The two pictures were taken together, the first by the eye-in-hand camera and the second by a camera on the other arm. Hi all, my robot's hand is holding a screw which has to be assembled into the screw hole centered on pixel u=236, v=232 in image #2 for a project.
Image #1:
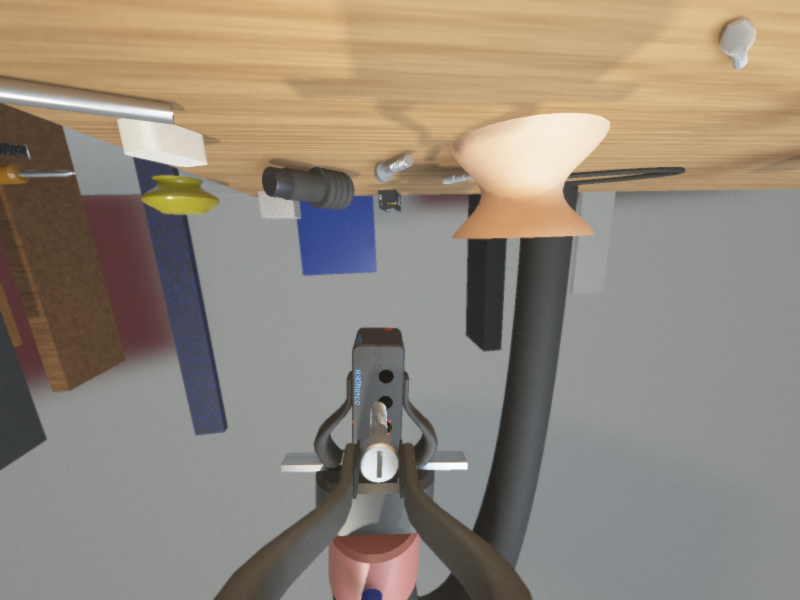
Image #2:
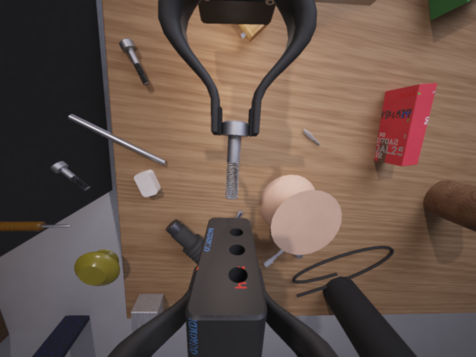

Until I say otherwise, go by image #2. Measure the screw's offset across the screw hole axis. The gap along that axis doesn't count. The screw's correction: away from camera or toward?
Away from the camera.

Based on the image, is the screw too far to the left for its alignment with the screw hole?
Yes

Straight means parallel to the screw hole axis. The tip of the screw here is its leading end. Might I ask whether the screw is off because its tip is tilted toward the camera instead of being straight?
Yes

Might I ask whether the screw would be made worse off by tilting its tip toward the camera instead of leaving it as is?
Yes

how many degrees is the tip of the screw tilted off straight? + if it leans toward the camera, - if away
+6°
